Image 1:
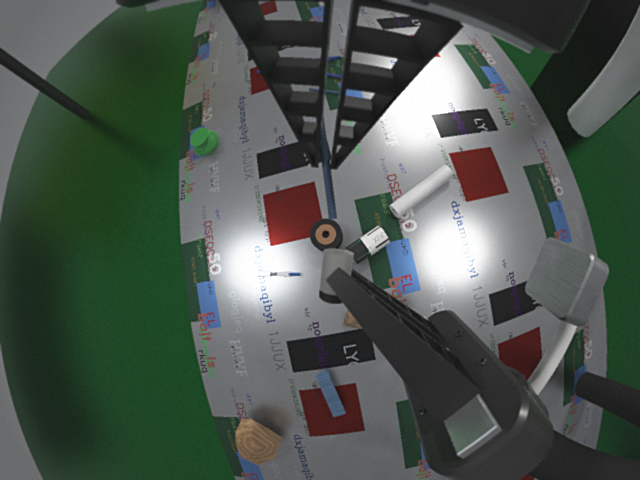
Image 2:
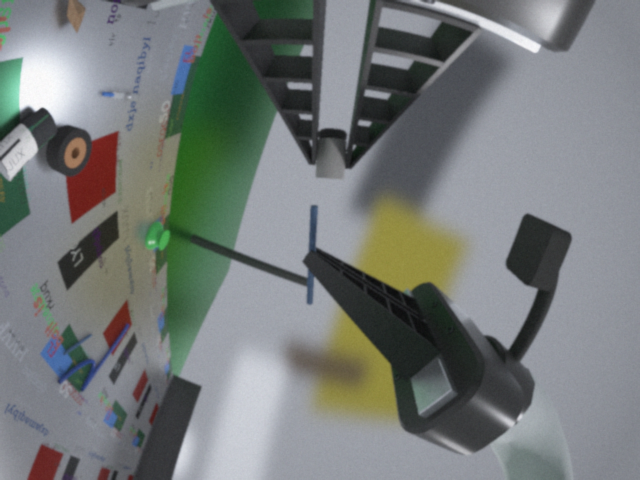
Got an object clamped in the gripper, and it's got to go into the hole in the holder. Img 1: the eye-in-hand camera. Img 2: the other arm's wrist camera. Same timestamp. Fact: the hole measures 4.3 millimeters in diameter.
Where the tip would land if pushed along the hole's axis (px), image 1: (329,248)
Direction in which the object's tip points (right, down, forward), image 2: [0.06, -0.90, -0.44]
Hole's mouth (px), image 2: (329,178)
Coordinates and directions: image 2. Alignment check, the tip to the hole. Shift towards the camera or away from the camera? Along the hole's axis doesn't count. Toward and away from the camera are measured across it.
Towards
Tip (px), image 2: (314,206)
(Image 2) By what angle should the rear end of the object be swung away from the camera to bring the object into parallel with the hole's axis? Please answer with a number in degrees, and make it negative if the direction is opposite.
-13.4
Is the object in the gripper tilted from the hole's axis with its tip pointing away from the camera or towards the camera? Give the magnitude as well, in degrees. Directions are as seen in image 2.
Towards, 13.4 deg
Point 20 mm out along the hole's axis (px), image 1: (343,209)
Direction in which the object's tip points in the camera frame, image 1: [0.13, 0.98, 0.15]
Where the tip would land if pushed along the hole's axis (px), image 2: (316,177)
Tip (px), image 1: (333,218)
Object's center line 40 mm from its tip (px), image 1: (322,138)
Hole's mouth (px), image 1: (338,252)
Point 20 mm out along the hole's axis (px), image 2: (327,218)
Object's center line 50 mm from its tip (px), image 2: (310,286)
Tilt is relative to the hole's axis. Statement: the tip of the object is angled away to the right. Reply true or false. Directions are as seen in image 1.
true
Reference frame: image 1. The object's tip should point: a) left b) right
a
